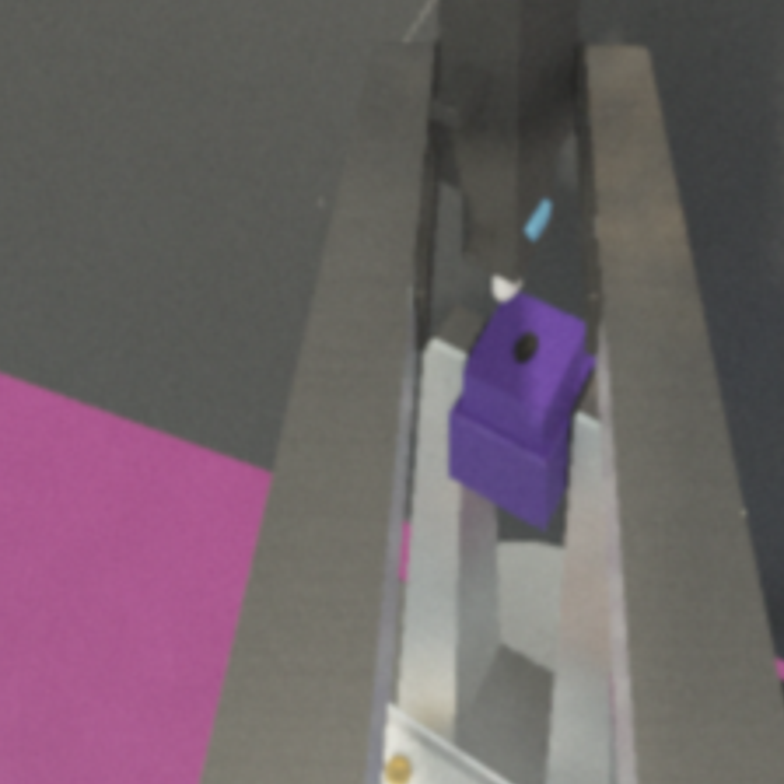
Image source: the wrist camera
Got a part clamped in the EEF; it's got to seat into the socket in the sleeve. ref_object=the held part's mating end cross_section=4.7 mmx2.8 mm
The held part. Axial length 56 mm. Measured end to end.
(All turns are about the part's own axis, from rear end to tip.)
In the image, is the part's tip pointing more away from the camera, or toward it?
away
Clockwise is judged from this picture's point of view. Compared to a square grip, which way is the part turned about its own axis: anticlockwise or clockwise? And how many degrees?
28 deg clockwise
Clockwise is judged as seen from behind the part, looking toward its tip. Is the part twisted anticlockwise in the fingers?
no
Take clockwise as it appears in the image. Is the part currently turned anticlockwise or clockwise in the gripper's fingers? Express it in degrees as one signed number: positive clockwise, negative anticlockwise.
28
